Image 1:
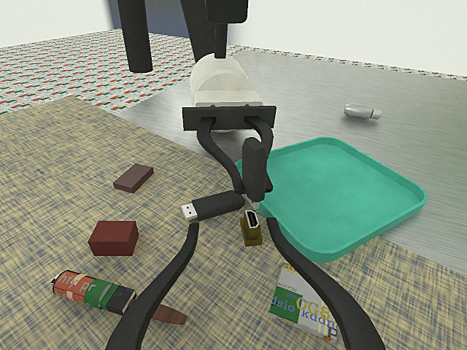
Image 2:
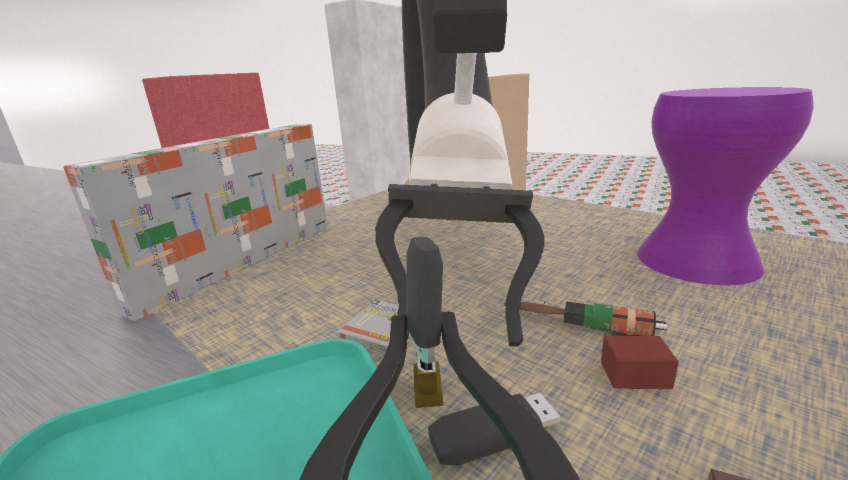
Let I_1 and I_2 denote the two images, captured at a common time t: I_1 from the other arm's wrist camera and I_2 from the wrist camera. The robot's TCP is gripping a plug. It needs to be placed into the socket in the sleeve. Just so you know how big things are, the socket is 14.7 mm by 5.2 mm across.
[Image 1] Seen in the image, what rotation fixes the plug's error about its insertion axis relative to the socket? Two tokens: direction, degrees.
clockwise 18
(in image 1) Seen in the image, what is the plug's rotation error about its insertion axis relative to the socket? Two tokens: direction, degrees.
anticlockwise 18
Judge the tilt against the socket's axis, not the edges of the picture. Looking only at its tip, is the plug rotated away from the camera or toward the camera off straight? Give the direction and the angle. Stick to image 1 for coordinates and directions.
Away from the camera, 2°
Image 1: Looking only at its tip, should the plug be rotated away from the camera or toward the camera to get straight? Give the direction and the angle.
Toward the camera, 2°
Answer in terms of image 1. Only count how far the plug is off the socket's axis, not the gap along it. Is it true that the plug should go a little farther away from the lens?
No
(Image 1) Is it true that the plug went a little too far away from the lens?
Yes
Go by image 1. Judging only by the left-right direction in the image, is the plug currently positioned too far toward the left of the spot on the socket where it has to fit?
Yes
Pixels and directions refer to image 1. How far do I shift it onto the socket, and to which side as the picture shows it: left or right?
1.1 mm to the right
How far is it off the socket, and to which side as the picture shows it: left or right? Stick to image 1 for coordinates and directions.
1.1 mm to the left
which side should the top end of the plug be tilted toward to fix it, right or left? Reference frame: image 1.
right
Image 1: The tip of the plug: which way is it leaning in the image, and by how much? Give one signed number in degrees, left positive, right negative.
-4°
